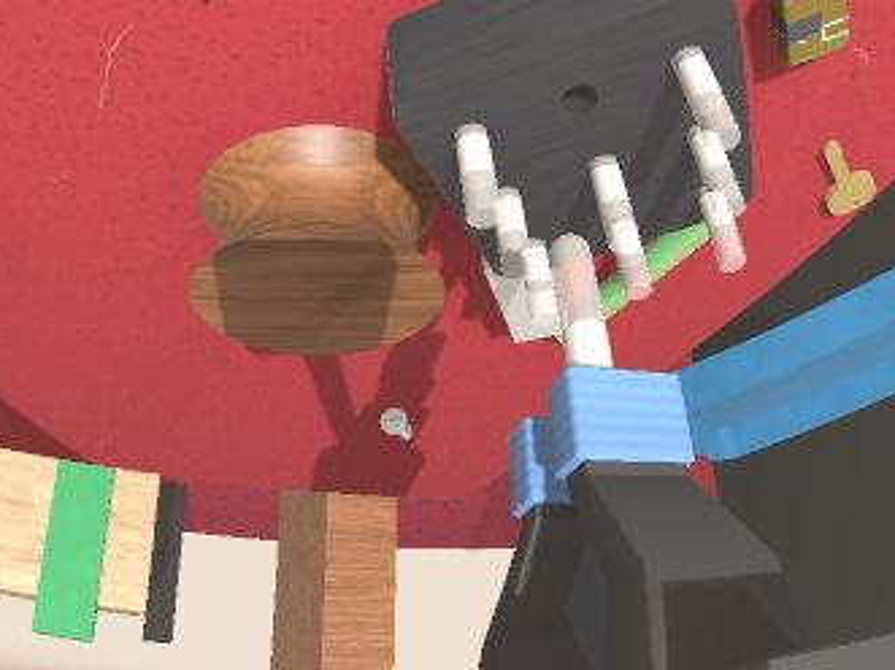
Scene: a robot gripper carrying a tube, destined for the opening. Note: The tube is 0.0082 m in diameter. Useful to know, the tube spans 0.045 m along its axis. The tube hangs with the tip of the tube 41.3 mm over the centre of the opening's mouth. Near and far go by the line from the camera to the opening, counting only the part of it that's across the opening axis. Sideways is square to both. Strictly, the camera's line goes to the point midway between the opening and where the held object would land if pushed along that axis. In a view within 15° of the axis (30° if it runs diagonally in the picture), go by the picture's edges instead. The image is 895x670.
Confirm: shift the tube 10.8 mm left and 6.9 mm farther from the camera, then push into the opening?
Not yet. That move goes the wrong way. Tilt the tube's tail end 7.3° farther from the camera, pivoting on its tip. Move the tube 10.8 mm right and 6.9 mm farther from the camera. Then slide it straight in.
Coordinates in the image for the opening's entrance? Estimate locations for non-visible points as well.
[579, 100]
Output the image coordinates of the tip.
[566, 239]
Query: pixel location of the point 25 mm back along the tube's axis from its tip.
[586, 343]
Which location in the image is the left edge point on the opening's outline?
[560, 105]
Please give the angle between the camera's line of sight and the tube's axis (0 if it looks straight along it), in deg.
50.9°
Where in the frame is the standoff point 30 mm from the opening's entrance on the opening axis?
[609, 199]
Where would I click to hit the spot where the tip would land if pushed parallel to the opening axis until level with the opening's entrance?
[531, 93]
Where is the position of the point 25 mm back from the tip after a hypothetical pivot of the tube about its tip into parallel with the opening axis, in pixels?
[588, 351]
